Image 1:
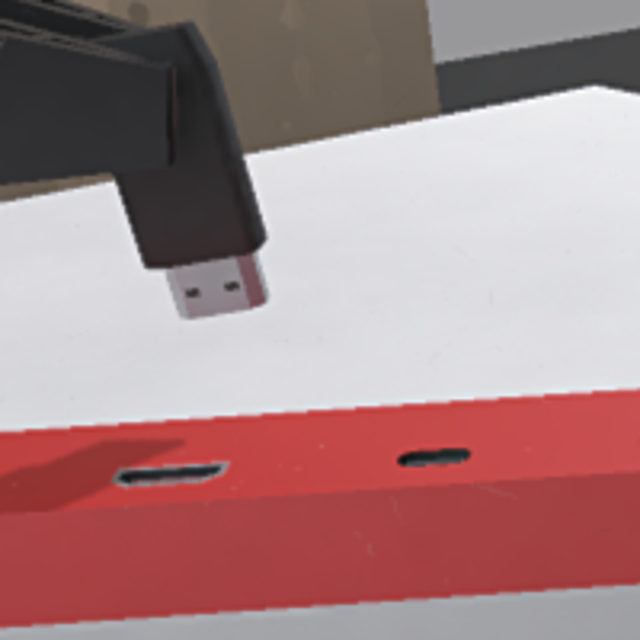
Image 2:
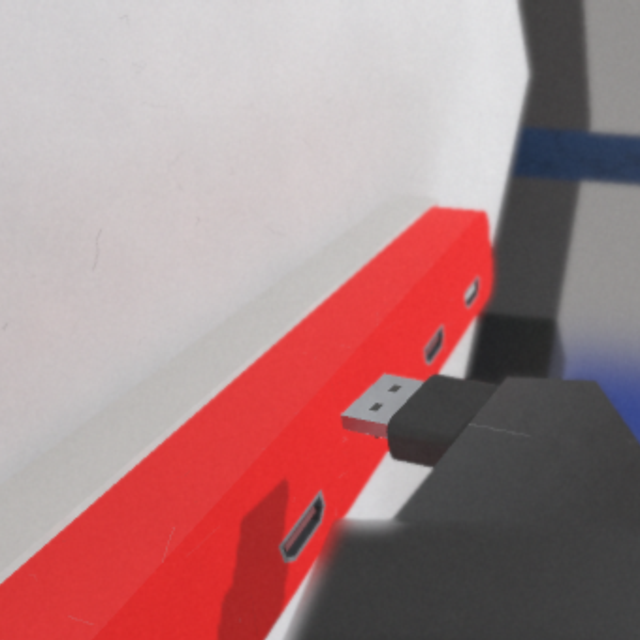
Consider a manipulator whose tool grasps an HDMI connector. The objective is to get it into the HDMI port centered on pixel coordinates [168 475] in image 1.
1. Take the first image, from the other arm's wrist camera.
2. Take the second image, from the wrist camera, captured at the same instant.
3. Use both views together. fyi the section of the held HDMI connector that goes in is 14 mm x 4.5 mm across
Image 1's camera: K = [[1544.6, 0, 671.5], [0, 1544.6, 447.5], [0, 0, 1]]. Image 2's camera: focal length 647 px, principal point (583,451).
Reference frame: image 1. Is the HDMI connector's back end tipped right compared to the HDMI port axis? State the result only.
No

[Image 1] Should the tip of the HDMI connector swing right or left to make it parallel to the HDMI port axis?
Left

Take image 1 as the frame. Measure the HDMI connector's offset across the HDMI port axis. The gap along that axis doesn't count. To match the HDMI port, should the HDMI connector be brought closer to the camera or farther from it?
Closer

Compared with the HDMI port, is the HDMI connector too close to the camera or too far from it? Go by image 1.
Too far

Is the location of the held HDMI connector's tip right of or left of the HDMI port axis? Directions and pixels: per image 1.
Right

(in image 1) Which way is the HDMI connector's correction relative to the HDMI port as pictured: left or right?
Left
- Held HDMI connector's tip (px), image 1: (224,310)
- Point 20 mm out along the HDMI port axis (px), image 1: (141,343)
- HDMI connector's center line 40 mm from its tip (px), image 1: (144,52)
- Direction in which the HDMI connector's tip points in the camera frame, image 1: [0.17, 0.89, 0.42]
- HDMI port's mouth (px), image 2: (304,528)
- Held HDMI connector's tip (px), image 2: (364,404)
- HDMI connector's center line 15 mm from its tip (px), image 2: (446,421)
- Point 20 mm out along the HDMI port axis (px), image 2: (405,542)
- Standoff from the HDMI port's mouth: 0.0151 m
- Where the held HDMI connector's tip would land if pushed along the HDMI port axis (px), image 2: (280,394)
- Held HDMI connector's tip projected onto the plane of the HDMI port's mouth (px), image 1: (240,401)
